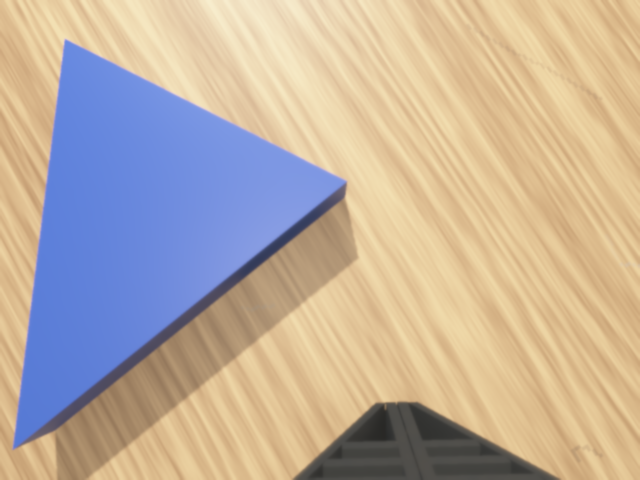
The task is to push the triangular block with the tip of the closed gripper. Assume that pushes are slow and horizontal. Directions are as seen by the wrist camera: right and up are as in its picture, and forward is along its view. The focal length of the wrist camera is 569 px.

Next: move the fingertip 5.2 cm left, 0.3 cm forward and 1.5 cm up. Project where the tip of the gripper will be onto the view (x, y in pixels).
[92, 350]

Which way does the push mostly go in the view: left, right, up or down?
left

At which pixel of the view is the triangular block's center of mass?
[155, 223]

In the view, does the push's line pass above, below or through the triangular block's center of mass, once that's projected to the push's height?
Below it

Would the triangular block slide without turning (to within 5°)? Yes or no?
No

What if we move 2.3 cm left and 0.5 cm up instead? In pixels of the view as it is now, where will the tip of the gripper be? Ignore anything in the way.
[262, 413]
